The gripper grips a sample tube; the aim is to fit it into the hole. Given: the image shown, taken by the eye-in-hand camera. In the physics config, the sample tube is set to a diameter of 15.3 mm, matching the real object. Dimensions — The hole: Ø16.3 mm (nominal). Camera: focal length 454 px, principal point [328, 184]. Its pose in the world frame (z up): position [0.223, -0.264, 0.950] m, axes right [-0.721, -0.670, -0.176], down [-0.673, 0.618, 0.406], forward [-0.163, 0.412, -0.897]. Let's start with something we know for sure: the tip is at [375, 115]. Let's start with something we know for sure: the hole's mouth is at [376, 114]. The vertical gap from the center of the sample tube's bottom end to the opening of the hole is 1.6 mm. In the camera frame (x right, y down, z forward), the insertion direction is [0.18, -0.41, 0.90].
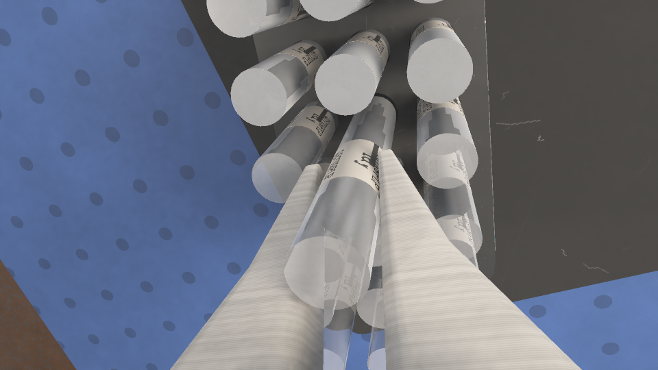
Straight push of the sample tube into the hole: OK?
Yes. It's lined up and straight, so push it straight in.
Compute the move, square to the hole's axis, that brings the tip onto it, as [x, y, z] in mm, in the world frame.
[0.1, -0.1, 0.0]
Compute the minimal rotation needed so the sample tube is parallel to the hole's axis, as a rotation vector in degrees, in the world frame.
[0, 0, 0]
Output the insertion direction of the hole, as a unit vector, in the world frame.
[0.00, 0.00, -1.00]
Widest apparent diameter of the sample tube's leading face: 36 px
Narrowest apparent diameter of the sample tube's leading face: 35 px
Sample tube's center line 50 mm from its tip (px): [360, 163]
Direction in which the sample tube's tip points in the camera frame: [0.18, -0.41, 0.90]
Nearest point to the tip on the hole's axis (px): [375, 115]
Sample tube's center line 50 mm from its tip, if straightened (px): [360, 164]
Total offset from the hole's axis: 0 mm
